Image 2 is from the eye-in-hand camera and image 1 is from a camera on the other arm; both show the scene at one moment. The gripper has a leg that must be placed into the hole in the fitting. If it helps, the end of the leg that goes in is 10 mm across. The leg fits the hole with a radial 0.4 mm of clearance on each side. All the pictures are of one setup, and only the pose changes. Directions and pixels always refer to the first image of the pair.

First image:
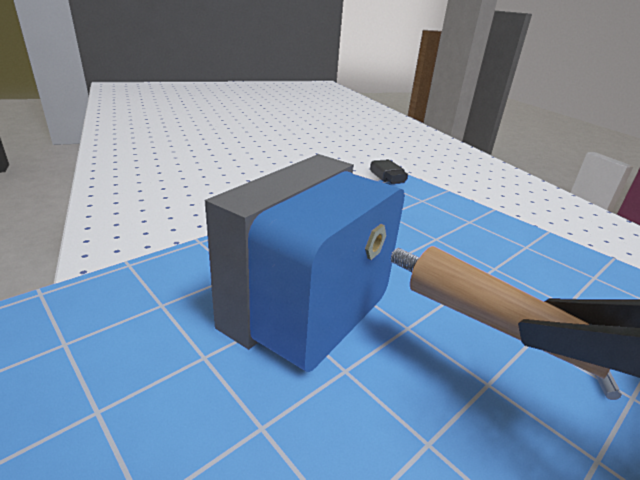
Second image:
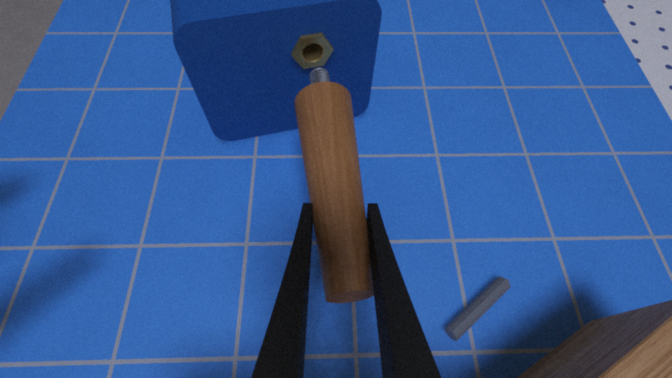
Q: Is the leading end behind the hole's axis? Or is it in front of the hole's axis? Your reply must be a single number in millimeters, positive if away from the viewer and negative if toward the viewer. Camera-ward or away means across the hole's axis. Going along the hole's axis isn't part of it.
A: +2.2
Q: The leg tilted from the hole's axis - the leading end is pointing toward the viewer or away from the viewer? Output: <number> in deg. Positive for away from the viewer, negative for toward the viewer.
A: +7
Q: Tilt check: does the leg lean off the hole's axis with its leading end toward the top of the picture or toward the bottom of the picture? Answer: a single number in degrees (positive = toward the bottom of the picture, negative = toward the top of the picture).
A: -4
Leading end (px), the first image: (395, 255)
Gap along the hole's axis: 11.8 mm

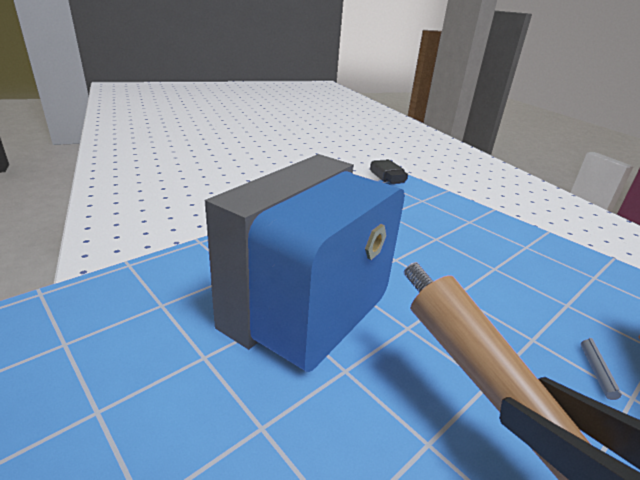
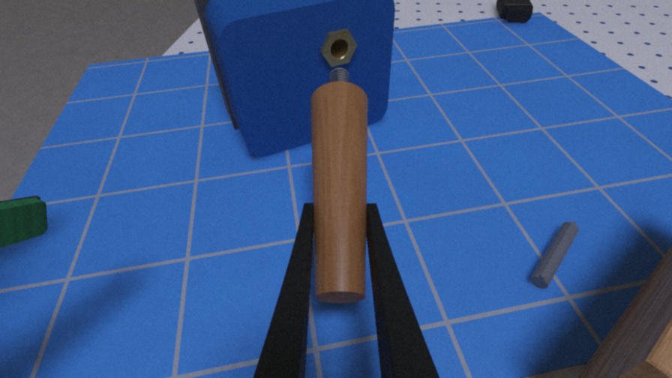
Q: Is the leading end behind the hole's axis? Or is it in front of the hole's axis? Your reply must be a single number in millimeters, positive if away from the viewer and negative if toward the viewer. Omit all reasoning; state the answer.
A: -10.4
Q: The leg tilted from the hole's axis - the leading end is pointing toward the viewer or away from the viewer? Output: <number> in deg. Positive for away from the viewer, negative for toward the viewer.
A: +13
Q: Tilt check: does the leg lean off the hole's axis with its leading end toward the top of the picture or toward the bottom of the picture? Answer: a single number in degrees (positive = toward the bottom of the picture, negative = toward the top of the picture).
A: -25
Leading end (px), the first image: (410, 268)
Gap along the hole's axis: 26.3 mm
